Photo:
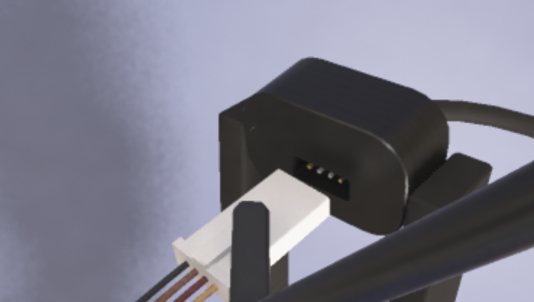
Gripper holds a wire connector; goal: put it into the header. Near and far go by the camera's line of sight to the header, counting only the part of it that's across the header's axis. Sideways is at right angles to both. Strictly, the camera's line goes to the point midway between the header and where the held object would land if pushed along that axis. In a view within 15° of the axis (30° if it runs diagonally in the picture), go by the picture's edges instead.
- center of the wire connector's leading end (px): (304, 191)
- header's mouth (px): (320, 178)
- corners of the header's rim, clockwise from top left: (291, 154), (349, 180), (349, 202), (292, 176)
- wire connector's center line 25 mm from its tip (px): (207, 269)
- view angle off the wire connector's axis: 59°
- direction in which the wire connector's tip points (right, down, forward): [0.71, -0.52, 0.48]
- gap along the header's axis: 0.5 cm
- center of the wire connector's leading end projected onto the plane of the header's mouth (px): (319, 176)
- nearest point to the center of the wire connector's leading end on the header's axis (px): (305, 192)
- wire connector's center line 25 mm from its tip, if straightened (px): (217, 273)

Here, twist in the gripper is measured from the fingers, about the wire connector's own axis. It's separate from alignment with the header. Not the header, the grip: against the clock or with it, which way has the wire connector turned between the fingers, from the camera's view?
against

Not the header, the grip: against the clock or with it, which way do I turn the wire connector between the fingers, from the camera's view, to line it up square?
with

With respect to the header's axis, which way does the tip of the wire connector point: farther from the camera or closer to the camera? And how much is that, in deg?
closer, 4°

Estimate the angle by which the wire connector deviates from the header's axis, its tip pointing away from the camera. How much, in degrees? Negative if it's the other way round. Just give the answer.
-4

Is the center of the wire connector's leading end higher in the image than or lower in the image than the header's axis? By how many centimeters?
0.0 cm

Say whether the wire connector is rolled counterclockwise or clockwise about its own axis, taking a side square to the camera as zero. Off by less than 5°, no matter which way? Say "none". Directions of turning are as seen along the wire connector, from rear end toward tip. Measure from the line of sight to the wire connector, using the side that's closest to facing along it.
counterclockwise

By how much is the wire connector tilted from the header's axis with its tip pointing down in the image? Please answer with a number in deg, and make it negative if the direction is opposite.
4

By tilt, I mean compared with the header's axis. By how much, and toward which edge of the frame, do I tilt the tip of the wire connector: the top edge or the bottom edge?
4° toward the top edge
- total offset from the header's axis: 0.0 cm
